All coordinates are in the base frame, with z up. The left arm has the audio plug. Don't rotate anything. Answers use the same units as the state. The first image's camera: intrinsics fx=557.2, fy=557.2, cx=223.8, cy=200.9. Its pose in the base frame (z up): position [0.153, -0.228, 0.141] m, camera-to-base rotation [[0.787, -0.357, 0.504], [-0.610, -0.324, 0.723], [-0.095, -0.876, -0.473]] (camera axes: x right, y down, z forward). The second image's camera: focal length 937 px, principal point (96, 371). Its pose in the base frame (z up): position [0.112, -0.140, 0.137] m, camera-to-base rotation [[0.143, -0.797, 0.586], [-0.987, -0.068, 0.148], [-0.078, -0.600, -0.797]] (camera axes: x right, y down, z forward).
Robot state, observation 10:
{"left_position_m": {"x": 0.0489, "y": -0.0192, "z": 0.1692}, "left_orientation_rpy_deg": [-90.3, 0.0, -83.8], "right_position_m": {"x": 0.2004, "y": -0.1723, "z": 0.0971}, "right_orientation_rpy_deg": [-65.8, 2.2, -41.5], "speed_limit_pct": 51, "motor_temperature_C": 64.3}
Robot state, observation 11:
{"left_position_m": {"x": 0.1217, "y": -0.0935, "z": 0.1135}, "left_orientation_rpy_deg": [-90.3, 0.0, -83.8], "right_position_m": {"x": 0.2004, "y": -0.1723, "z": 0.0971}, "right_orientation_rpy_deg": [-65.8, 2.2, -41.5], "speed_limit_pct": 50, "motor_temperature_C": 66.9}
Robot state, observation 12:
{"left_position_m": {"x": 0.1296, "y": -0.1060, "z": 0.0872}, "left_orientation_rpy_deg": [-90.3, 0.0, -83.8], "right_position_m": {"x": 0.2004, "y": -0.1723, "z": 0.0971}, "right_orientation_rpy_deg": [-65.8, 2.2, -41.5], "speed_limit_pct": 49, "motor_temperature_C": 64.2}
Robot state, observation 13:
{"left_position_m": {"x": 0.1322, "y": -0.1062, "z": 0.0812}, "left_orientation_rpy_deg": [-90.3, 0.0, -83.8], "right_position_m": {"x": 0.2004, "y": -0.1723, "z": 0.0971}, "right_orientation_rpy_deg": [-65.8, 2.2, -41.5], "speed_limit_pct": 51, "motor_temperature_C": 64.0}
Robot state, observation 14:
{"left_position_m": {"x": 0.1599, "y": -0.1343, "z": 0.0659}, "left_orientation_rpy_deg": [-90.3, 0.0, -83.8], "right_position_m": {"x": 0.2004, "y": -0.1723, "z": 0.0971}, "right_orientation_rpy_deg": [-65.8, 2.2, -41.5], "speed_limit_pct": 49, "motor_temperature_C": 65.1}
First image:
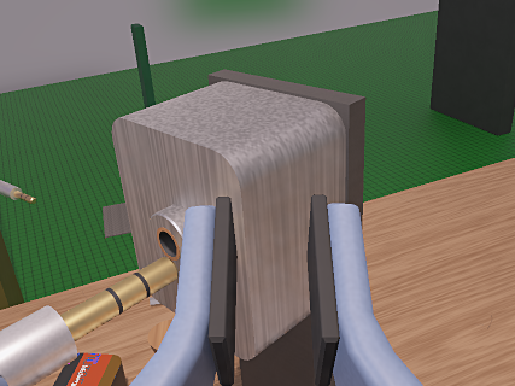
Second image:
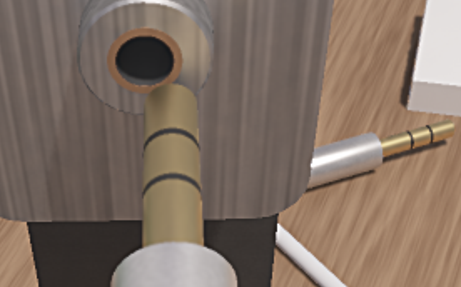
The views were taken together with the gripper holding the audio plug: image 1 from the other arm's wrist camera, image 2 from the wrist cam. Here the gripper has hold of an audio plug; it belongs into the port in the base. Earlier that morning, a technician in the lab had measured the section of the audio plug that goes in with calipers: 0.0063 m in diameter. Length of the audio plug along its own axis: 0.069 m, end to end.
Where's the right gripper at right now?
{"x": 0.2004, "y": -0.1723, "z": 0.0971}
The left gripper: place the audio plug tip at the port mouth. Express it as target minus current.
{"x": 0.0016, "y": 0.0031, "z": 0.0044}
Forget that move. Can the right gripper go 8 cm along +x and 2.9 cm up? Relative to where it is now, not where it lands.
{"x": 0.0800, "y": 0.0000, "z": 0.0290}
